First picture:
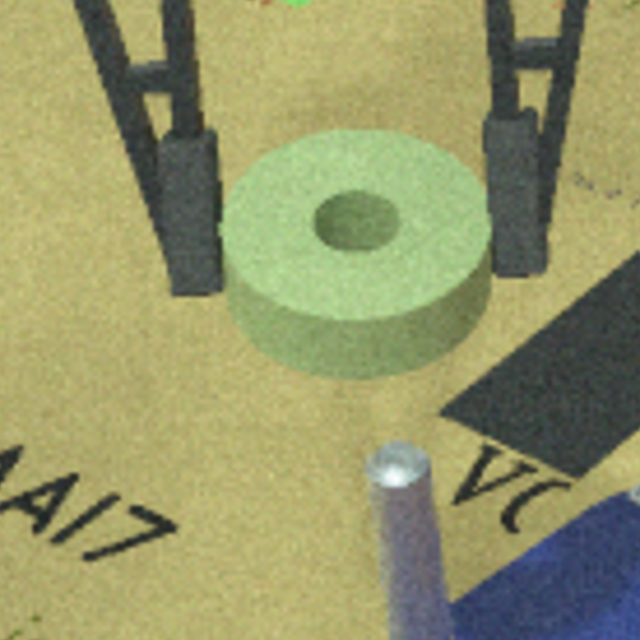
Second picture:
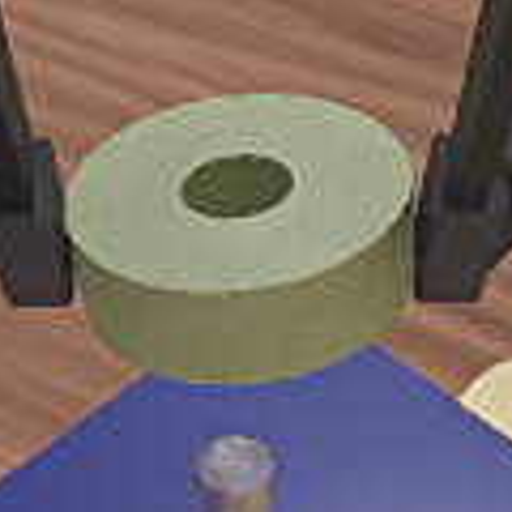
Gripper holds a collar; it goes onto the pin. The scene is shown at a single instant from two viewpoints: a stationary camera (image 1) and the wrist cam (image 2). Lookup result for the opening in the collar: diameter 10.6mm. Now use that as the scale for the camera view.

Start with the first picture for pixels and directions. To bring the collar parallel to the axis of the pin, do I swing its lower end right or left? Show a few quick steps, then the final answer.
Lower end at (358, 284)
10 mm back along its center line: (356, 225)
If it were straight, that would be at (349, 217)
The difference has a component of 6.2 px right
At about 8.42 px/mm, that's 6.2 / 8.42 = 0.7 mm
Its rear end leans asin(0.7 / 10) = 4° that way, so its lower end points left
Answer: Right
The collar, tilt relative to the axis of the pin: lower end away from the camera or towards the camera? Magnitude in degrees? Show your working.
If it were straight, the collar would be seen about 53° from end-on
It's seen about 44° from end-on
Its rear end leans 53 - 44 = 9° towards the camera, so its lower end points away from the camera
Answer: 9° away
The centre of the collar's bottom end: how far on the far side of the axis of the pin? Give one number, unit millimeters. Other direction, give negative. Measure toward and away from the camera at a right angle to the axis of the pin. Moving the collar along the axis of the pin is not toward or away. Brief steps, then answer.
The first picture: lower end at (358, 284), pin at (395, 454)
The second picture: lower end at (248, 280), pin at (234, 455)
Let g be the gap along the axis, d the offset away from the first picture's camera, and s the offset to the right in the first picture
s ≈ -1.6 mm
In the first picture it looks 20.9 mm out along the axis: 0.78 g + 0.63 d = 20.9
In the second picture it looks 16.8 mm out along the axis: 0.64 g - 0.77 d - 0.1 s = 16.8
Solving: g = 26.5 mm, d = 0.4 mm
Answer: 0.4
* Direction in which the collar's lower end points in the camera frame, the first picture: [-0.02, 0.72, 0.70]
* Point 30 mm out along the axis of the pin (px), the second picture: (230, 253)
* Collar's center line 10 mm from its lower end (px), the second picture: (237, 191)
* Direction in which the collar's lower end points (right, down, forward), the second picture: [0.10, 0.70, 0.71]
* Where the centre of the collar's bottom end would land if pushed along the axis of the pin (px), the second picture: (250, 455)
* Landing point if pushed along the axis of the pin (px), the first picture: (382, 454)
